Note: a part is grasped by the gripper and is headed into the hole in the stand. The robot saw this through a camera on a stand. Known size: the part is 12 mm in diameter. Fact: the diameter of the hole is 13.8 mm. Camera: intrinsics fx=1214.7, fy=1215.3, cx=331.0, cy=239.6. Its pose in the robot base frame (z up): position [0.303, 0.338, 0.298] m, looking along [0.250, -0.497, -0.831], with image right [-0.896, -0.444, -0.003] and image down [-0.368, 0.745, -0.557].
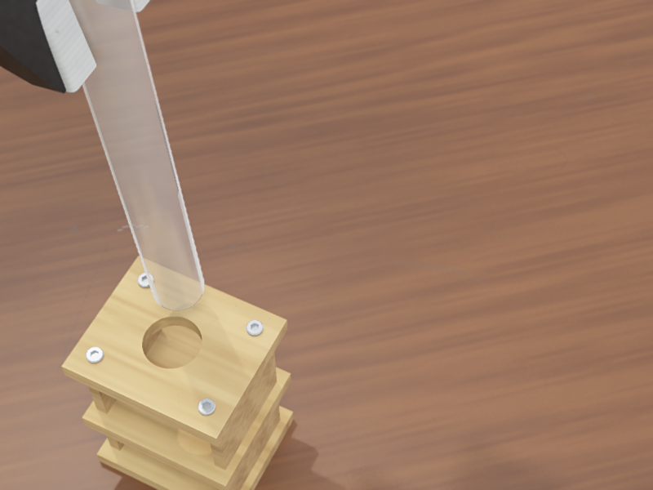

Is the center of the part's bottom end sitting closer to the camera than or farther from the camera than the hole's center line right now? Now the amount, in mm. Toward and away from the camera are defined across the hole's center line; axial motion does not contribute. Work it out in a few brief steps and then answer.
Lower end at (179, 289), hole at (172, 342)
Gap along the axis ≈ 9.0 mm
Pushed straight in, it lands at (183, 309)
Its miss has a component of 29.2 px farther from the camera
Scale that way ≈ 3.72 px/mm
Offset = 29.2 / 3.72 = 7.8 mm
=> 7.8 mm farther

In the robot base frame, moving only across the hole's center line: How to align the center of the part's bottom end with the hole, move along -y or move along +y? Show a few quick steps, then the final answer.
Move right ≈ -4.1 mm, along [-0.76, -0.66, 0.00]
Move farther from the camera ≈ -7.9 mm, along [0.66, -0.76, 0.00]
y: -4.1 × -0.66 + -7.9 × -0.76 = 8.7 mm
=> +y

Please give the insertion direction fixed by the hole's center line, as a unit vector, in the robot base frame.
[0.00, 0.00, -1.00]

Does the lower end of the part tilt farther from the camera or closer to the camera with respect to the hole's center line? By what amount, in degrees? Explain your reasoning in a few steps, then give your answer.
Lower end at (179, 289)
50 mm back along its center line: (142, 165)
If it were straight, that would be at (151, 154)
The difference has a component of 8.6 px closer to the camera
At about 4.08 px/mm, that's 8.6 / 4.08 = 2.1 mm
Its tail end leans asin(2.1 / 50) = 2° that way, so its lower end points farther from the camera
=> 2° farther

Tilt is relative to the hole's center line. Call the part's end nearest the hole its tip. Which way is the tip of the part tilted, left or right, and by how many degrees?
Right, 2 degrees

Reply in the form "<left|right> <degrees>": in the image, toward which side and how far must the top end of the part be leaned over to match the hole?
right 2

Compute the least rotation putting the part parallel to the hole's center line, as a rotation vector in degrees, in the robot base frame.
[3, 0, 0]

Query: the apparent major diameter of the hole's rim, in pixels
60

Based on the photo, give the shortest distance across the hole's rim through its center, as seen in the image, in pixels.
52

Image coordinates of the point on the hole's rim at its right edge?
(201, 335)
